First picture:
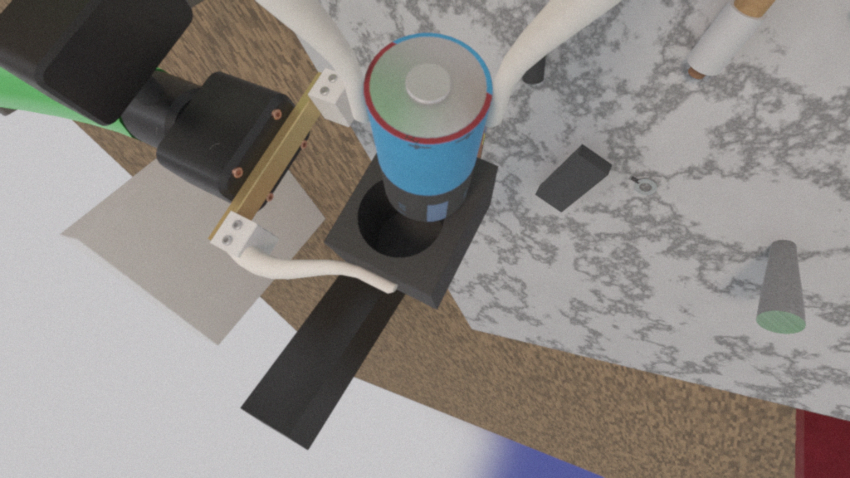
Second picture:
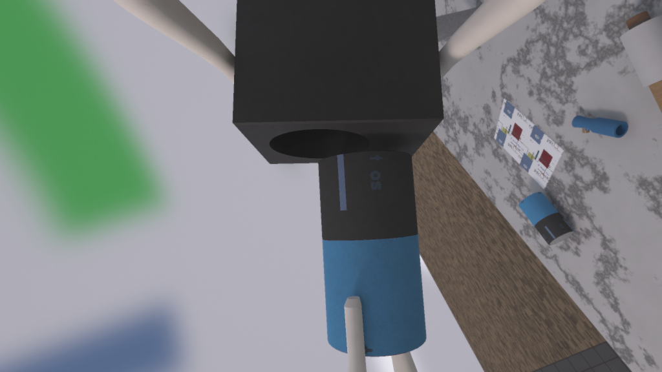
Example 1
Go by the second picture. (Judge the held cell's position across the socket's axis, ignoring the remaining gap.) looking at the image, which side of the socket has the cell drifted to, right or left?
right
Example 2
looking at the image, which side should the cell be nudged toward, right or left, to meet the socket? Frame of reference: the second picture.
left
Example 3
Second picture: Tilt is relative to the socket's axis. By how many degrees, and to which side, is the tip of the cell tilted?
2.2° to the left
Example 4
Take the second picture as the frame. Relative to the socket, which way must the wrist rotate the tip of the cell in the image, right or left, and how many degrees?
Right, 2.2 degrees
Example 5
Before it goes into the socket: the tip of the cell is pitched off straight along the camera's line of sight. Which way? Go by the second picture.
Toward the lens
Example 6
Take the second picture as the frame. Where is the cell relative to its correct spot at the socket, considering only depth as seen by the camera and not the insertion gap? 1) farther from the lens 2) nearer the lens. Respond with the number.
1
